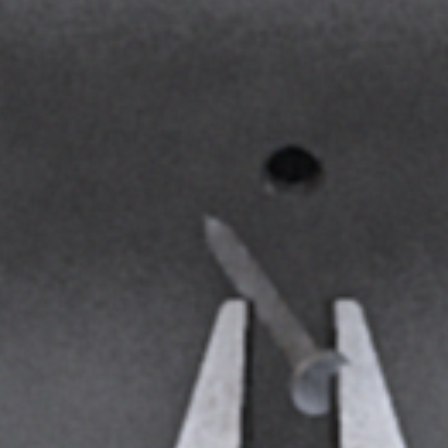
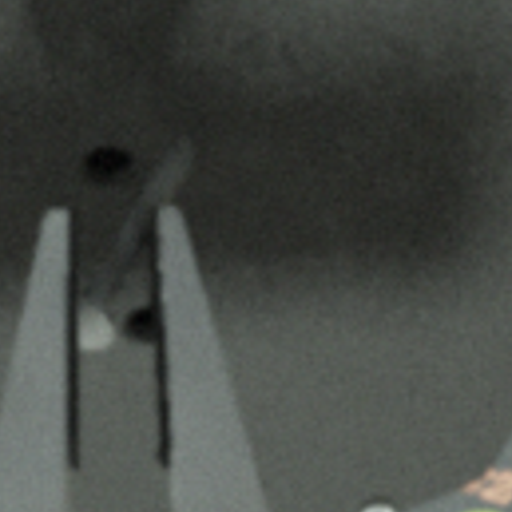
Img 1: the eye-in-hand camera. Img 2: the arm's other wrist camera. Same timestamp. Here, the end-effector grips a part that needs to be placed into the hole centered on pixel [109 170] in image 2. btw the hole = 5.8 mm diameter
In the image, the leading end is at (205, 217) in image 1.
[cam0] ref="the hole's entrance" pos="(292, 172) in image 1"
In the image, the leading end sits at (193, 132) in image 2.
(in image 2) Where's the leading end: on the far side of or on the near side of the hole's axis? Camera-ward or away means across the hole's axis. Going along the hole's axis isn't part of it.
Near side
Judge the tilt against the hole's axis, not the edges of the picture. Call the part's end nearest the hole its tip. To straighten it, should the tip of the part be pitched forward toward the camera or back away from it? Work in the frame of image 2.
The tip should be pitched forward toward the camera.
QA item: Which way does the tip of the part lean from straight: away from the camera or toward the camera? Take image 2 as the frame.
The tip leans 2° away from the camera.
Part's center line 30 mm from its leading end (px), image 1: (323, 383)
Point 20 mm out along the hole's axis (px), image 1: (293, 283)
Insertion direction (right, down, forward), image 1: [0.00, -0.47, 0.88]
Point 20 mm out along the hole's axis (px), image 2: (112, 303)
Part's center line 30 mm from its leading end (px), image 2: (83, 323)
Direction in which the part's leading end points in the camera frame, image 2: [0.38, -0.59, 0.71]
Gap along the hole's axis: 0.2 mm
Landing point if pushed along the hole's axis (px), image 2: (193, 130)
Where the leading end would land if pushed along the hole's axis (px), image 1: (205, 215)
